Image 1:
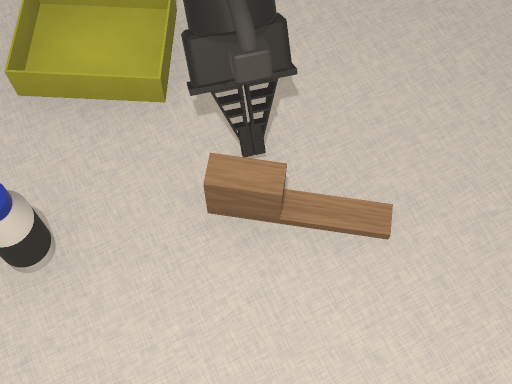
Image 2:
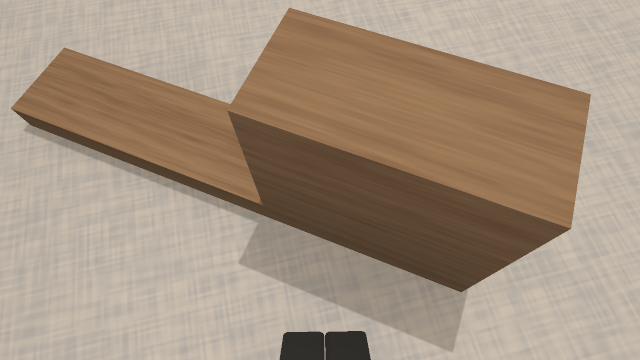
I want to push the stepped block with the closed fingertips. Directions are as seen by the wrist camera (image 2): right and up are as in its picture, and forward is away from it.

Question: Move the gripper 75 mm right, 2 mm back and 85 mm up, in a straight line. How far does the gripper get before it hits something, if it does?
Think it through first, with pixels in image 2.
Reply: Path of the gripper's tip: (324, 345) to (619, 14)
Height above the table: 12 mm to 50 mm
After 27 mm, a finger hits the stepped block at (434, 253).
Answer: About 27 mm

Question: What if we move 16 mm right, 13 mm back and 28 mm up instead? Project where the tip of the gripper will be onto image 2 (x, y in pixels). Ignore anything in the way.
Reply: (396, 248)

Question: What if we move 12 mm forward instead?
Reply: (324, 328)
